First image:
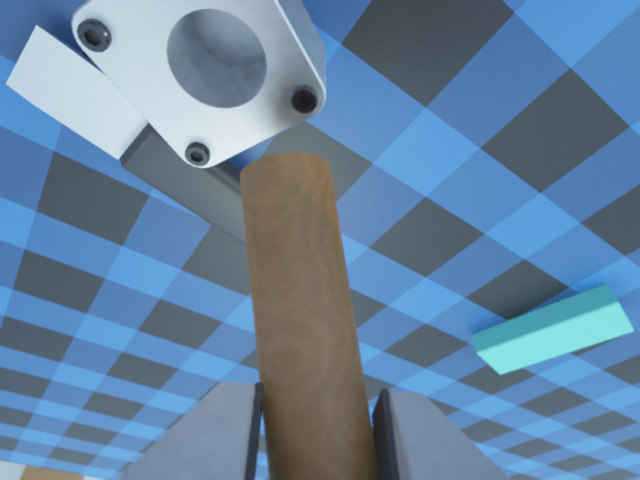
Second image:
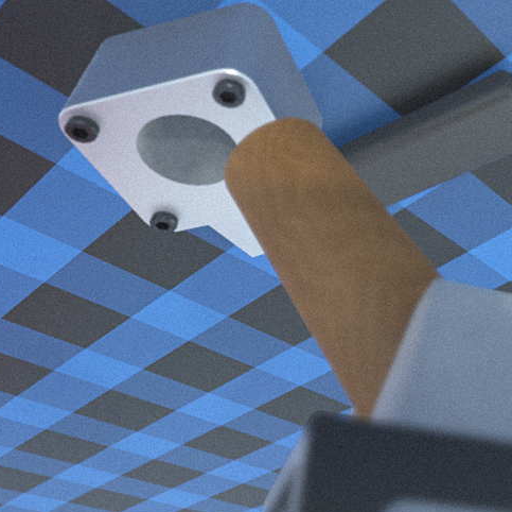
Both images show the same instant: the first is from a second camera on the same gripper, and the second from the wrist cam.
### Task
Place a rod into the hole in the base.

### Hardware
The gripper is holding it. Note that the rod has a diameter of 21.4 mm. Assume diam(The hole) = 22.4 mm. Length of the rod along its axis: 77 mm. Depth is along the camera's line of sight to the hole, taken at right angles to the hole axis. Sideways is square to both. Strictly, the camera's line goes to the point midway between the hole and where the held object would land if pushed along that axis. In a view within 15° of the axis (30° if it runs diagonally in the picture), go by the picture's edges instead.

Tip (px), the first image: [285, 174]
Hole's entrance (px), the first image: [217, 62]
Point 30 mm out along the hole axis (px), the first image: [187, 131]
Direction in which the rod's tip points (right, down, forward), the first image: [-0.14, -0.95, 0.26]
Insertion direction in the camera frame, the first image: [0.01, -0.70, 0.71]
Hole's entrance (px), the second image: [188, 152]
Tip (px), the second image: [278, 163]
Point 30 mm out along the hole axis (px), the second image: [151, 263]
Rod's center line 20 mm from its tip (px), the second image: [323, 229]
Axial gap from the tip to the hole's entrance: 14.5 mm
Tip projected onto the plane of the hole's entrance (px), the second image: [286, 115]
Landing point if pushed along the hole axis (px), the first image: [289, 141]
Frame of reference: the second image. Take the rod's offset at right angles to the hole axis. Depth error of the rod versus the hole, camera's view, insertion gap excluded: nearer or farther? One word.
nearer
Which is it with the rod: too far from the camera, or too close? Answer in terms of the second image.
Too close to the camera, 17.9 mm.
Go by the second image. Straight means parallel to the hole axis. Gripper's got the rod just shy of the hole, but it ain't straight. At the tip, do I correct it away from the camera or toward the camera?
Toward
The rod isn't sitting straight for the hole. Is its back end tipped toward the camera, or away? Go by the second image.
Toward
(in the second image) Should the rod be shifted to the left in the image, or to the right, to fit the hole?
It should be shifted to the left.
